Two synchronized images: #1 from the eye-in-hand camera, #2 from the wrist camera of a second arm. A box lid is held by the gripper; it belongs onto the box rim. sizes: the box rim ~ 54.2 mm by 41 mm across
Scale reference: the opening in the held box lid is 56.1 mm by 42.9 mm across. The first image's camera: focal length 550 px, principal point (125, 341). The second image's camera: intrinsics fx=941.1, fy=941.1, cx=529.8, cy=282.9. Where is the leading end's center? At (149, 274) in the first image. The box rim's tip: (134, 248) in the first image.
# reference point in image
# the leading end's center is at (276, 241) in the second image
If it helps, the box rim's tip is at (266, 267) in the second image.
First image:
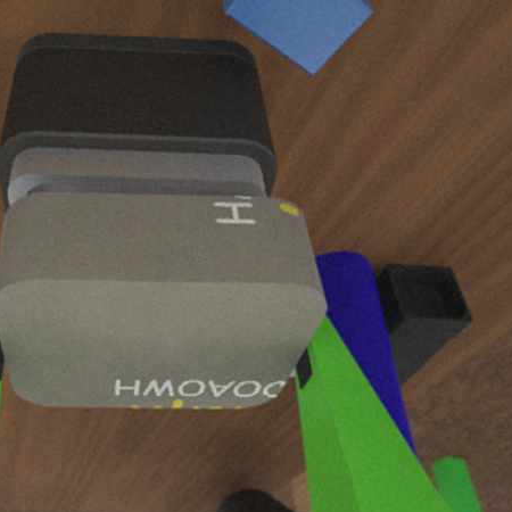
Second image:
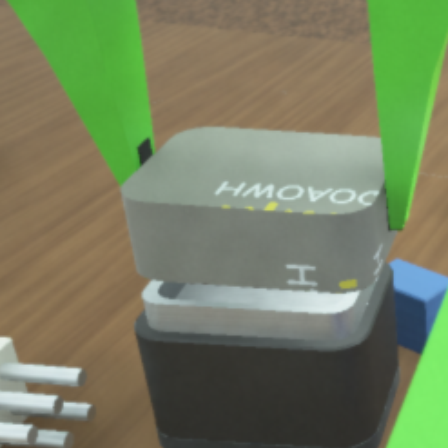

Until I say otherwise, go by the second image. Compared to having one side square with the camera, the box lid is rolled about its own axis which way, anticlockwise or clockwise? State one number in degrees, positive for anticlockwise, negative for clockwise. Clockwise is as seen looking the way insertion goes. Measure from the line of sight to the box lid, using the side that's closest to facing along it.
-20

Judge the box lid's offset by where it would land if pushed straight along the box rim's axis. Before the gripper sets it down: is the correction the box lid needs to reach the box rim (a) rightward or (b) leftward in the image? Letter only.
b

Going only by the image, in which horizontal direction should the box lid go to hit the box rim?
Leftward

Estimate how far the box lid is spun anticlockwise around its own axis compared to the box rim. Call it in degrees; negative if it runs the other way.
0

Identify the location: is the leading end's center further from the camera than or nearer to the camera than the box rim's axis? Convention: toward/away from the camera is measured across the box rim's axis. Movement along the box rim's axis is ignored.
Nearer

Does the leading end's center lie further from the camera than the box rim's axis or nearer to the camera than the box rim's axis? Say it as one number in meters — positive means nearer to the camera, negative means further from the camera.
0.0012
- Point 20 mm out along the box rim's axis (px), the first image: (134, 318)
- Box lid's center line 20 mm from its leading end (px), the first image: (153, 350)
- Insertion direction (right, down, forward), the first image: [0.01, -0.84, 0.55]
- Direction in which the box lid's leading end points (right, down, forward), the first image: [-0.01, -0.84, 0.55]
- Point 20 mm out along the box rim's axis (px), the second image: (257, 199)
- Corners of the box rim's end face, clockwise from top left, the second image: (195, 227), (382, 237), (349, 314), (133, 302)
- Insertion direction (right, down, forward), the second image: [-0.02, 0.86, 0.51]
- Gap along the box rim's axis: 0.0079 m
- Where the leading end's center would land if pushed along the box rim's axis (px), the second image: (279, 268)
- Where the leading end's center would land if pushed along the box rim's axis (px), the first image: (149, 248)

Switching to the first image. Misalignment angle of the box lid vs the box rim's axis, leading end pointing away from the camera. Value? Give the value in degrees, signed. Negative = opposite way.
0
